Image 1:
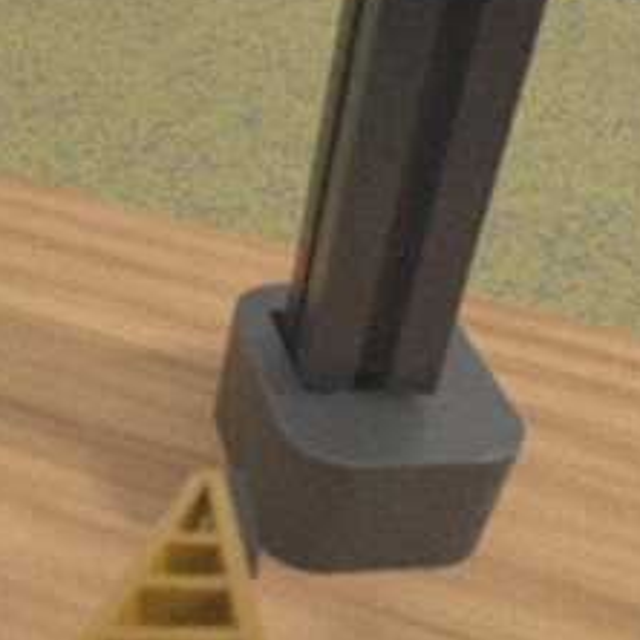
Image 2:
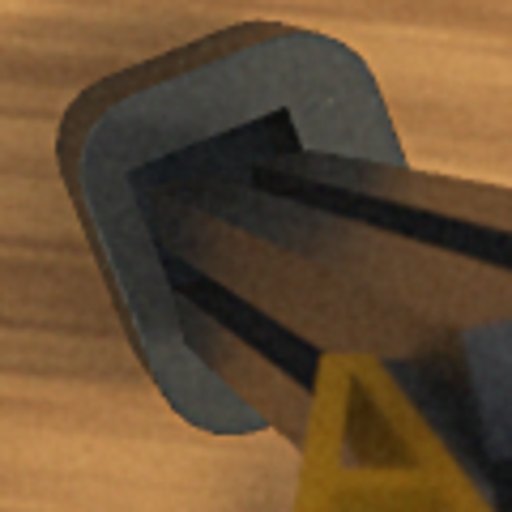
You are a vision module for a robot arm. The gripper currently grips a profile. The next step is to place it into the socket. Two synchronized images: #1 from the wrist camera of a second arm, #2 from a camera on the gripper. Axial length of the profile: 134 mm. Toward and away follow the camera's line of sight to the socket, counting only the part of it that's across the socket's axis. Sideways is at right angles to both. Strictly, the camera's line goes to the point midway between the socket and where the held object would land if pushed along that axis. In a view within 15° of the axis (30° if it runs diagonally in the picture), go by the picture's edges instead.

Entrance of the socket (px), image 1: (348, 347)
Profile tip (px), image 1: (355, 355)
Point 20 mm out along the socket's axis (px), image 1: (378, 241)
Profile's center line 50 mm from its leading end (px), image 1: (429, 36)
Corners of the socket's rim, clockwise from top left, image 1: (267, 310), (387, 307), (435, 388), (304, 392)
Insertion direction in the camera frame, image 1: [-0.08, 0.77, 0.63]
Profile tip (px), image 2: (246, 247)
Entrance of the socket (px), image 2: (236, 217)
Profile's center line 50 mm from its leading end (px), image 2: (338, 293)
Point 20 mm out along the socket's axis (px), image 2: (273, 246)
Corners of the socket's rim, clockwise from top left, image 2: (124, 171), (286, 106), (347, 263), (186, 327)
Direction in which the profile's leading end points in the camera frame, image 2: [0.07, -0.05, 1.00]
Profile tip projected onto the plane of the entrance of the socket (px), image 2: (244, 245)
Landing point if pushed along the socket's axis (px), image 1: (353, 361)
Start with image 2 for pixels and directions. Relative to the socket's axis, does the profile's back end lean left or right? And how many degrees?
Left, 2°
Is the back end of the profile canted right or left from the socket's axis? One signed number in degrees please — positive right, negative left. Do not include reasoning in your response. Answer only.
-2
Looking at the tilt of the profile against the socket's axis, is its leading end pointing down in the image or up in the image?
Down
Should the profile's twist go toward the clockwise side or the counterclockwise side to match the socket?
counterclockwise
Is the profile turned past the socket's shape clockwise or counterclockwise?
clockwise
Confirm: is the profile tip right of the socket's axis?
Yes
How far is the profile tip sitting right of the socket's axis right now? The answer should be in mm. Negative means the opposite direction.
+1.1
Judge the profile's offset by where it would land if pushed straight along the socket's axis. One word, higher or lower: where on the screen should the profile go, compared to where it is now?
higher
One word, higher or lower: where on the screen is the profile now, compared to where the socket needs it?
lower
